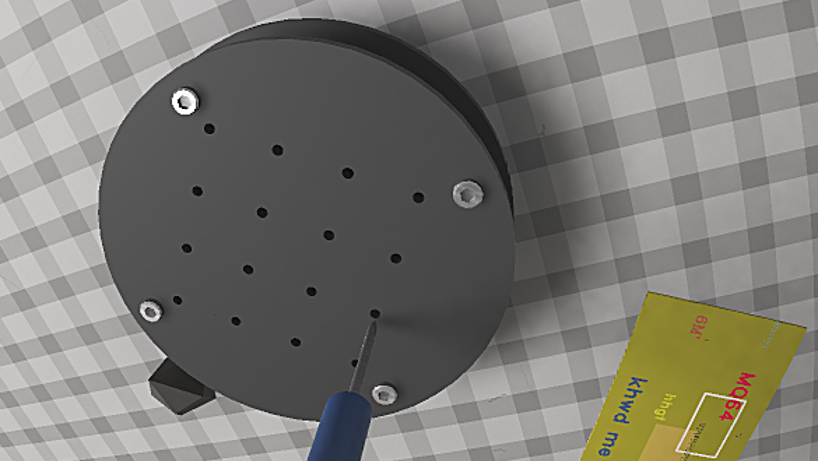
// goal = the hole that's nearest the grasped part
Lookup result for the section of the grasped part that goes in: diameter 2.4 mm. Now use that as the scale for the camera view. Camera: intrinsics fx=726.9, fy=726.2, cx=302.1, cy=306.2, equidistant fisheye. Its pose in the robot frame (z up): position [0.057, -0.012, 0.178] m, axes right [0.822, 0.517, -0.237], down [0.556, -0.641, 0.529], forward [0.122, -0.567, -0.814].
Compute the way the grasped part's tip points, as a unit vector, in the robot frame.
[0.00, 0.00, -1.00]

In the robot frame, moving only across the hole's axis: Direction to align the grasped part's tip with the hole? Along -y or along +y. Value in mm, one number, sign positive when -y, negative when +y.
-1.7

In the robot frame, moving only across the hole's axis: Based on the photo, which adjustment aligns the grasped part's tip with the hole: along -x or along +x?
-x

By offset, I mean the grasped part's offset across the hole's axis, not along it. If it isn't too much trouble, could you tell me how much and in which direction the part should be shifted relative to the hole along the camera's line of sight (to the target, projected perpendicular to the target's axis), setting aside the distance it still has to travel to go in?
2.0 mm toward the camera

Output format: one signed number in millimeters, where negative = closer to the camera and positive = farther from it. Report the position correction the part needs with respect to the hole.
-2.0
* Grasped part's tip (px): (374, 321)
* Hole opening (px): (375, 313)
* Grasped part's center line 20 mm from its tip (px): (361, 368)
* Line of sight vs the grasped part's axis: 35°

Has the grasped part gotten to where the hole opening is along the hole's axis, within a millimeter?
Yes
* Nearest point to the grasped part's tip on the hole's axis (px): (375, 314)
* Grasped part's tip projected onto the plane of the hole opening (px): (374, 320)
